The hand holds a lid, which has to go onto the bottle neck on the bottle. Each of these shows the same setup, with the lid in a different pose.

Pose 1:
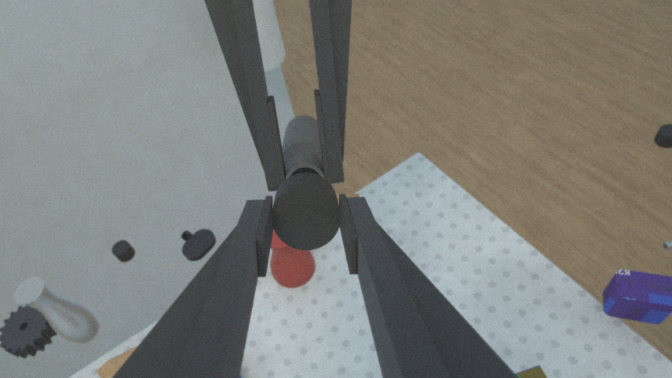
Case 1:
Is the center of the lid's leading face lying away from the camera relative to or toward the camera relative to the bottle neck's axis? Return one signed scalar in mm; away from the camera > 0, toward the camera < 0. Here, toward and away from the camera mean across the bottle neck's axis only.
0.0
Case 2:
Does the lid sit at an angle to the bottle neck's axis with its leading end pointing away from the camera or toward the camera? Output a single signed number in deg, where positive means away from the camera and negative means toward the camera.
0
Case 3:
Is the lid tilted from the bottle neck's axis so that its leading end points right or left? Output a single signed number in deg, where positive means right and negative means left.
0
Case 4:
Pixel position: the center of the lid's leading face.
[305, 202]
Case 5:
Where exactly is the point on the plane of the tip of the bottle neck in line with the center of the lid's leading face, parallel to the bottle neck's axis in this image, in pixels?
[305, 183]

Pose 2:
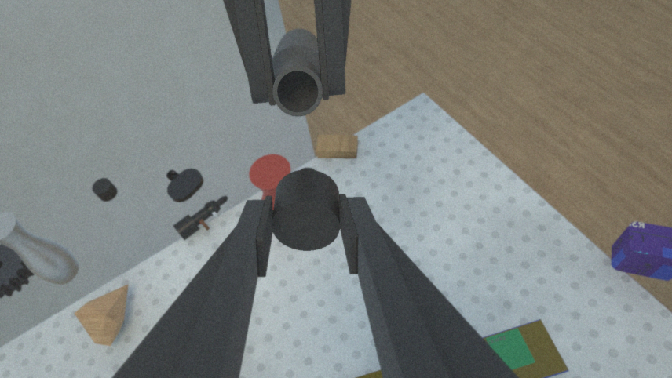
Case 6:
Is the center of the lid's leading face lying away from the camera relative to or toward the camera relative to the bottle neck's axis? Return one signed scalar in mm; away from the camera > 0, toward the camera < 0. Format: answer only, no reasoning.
+28.3
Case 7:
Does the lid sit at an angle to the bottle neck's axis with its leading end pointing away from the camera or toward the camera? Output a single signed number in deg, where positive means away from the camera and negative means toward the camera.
-18
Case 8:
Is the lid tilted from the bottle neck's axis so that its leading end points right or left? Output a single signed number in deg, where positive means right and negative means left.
+3
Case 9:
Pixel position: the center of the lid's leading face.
[307, 194]
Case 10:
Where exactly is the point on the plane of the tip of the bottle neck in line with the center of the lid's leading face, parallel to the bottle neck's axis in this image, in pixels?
[307, 190]

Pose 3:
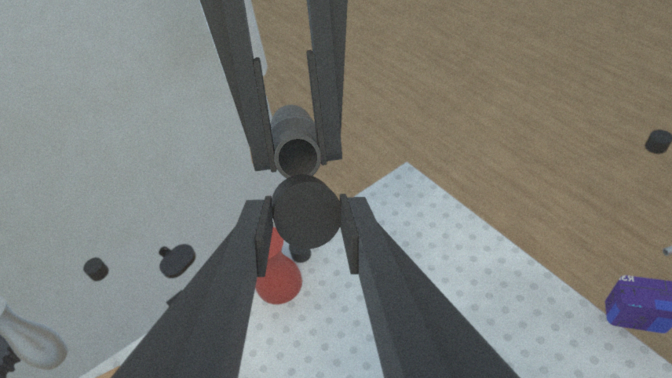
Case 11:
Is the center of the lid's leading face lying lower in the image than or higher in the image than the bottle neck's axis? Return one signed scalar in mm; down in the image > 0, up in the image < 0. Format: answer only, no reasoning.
+13.5
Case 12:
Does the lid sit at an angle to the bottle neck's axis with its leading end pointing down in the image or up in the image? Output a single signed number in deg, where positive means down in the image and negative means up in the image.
+3
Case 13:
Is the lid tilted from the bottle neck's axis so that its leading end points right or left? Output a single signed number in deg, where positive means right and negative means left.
-5
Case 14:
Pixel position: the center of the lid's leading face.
[301, 205]
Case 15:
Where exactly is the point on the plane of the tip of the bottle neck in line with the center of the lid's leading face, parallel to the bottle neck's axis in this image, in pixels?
[301, 204]

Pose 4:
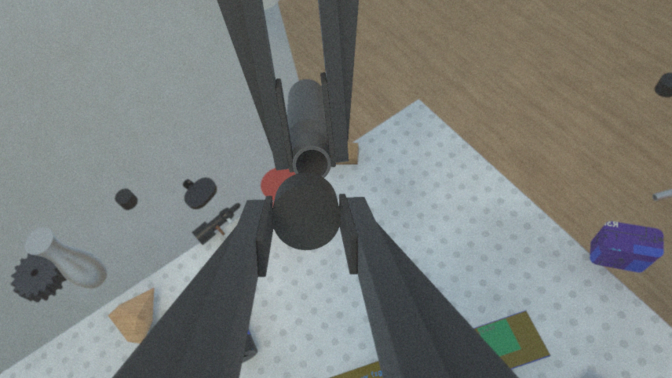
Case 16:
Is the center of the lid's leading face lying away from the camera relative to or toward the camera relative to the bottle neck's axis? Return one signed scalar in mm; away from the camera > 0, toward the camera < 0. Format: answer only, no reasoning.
-0.2
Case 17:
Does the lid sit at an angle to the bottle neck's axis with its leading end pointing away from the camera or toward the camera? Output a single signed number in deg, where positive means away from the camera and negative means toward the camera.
+8
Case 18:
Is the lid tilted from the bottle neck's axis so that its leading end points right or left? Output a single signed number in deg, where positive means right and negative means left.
0
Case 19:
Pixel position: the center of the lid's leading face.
[305, 202]
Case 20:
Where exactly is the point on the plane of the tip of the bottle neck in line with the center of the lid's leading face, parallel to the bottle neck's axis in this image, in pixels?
[304, 164]

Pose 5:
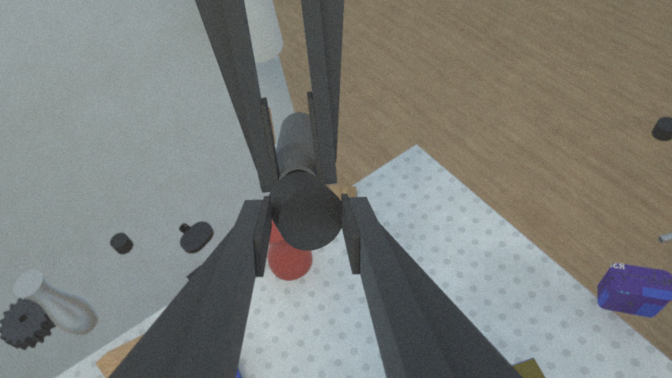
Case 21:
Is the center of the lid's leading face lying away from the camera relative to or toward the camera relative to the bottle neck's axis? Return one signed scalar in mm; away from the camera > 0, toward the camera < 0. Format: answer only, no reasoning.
-1.8
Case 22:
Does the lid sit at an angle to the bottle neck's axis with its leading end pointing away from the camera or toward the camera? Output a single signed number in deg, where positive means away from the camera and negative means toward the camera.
-2
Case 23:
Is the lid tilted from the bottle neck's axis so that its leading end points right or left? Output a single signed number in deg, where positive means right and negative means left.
-16
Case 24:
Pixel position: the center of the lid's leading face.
[298, 201]
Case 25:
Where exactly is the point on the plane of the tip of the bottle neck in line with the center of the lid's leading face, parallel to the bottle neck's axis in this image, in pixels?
[298, 180]

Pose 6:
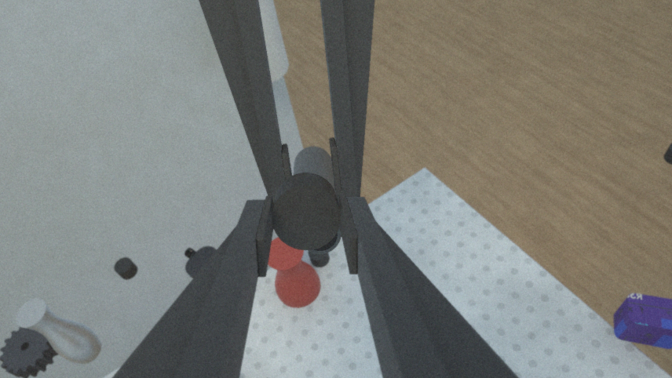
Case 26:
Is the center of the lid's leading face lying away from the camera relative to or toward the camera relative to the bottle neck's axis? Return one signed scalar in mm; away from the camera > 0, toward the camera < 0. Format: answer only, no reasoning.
-14.2
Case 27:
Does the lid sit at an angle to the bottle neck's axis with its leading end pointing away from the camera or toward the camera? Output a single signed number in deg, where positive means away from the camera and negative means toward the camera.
0
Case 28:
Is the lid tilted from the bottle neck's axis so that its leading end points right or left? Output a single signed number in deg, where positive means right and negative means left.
0
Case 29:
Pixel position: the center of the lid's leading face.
[305, 202]
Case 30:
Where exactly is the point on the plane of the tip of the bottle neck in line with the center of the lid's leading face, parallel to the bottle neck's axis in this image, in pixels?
[305, 193]

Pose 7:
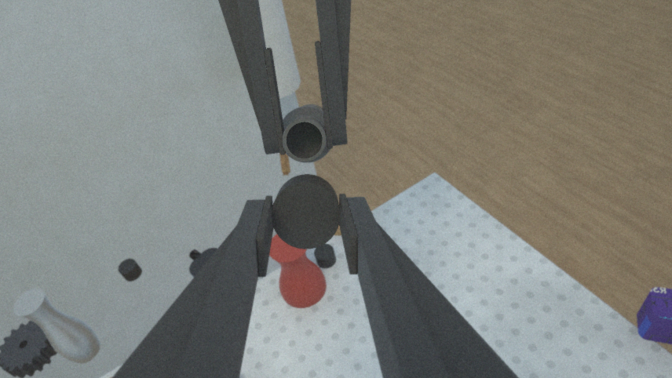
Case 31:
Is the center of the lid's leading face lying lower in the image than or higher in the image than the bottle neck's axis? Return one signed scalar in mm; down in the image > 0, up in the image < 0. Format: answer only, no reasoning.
+17.6
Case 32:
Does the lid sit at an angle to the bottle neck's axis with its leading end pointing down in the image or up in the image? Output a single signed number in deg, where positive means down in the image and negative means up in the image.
0
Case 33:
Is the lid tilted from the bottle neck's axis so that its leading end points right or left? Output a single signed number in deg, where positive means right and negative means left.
0
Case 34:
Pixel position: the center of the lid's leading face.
[307, 205]
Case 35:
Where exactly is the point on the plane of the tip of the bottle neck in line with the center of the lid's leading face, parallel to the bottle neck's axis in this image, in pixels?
[308, 197]

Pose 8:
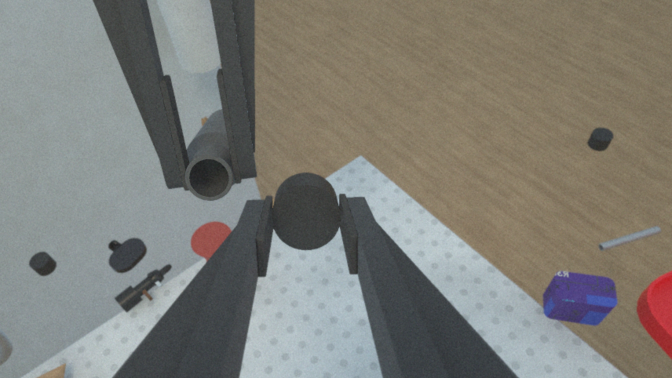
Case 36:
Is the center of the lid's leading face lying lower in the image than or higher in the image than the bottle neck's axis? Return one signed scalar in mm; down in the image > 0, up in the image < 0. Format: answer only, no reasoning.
+7.5
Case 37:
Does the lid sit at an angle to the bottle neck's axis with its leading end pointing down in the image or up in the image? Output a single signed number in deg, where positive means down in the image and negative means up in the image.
-1
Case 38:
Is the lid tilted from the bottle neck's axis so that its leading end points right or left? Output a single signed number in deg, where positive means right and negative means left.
+5
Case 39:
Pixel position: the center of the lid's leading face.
[305, 202]
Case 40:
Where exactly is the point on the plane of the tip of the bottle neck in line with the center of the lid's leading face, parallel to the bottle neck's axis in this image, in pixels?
[305, 201]
